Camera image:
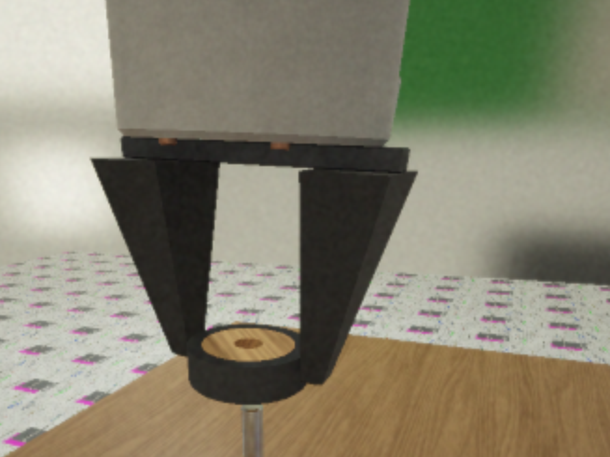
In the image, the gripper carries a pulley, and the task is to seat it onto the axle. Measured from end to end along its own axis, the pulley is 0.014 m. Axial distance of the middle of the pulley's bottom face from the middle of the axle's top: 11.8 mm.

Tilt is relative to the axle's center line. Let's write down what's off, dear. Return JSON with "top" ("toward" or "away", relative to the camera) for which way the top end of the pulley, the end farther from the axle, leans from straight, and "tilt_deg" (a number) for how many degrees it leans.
{"top": "toward", "tilt_deg": 2}
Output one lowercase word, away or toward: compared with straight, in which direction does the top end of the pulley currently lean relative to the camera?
toward
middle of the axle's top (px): (251, 405)
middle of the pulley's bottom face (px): (248, 378)
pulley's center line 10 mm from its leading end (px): (248, 353)
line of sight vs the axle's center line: 64 degrees
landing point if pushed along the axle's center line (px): (249, 406)
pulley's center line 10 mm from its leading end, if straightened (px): (247, 353)
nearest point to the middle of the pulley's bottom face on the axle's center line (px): (251, 377)
